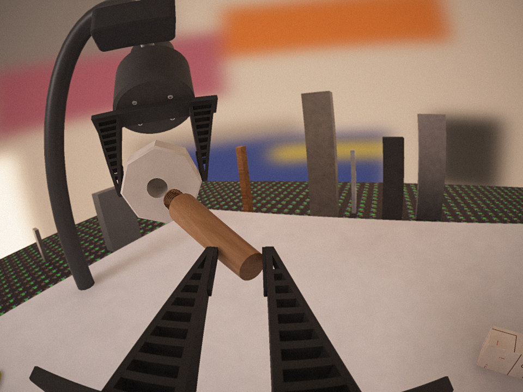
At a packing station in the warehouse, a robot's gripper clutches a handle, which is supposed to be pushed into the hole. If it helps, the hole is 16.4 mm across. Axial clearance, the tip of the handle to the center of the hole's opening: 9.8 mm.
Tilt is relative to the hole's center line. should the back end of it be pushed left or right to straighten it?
left
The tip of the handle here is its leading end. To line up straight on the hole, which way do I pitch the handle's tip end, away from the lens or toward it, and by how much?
Toward the lens, 6°
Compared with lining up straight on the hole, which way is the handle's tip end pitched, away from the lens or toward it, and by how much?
Away from the lens, 6°
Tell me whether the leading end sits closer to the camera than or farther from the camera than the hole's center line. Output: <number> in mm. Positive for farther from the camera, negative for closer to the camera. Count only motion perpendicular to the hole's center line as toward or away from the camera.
3.7
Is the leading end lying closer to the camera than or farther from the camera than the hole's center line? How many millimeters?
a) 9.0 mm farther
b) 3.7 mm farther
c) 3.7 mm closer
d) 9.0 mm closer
b
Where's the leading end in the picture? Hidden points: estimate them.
(172, 198)
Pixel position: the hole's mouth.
(157, 188)
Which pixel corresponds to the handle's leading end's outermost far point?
(172, 207)
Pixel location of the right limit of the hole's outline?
(167, 188)
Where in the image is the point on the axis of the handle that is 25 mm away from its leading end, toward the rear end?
(186, 211)
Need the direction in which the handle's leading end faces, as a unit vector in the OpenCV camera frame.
[-0.64, -0.32, 0.70]
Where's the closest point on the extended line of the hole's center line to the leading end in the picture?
(156, 193)
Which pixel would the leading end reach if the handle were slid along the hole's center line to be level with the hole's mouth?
(172, 193)
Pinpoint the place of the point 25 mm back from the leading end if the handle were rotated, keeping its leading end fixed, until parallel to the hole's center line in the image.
(173, 215)
